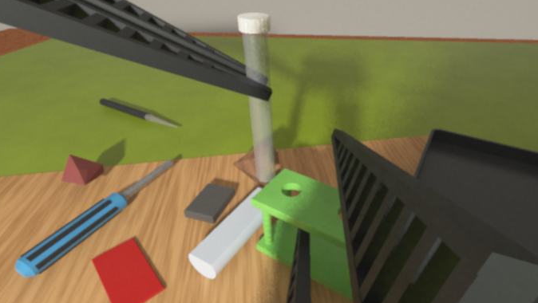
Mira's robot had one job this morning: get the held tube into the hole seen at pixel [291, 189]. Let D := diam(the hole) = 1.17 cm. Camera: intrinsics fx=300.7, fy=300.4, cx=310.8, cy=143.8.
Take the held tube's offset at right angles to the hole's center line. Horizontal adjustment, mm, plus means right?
13.8 mm

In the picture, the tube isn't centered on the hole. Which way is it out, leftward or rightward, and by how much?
Leftward, 13.8 mm

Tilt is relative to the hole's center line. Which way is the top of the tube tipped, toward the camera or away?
toward

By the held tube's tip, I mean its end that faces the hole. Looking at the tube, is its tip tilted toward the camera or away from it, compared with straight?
away

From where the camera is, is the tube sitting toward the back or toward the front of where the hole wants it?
back

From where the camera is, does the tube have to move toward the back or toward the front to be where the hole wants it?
front
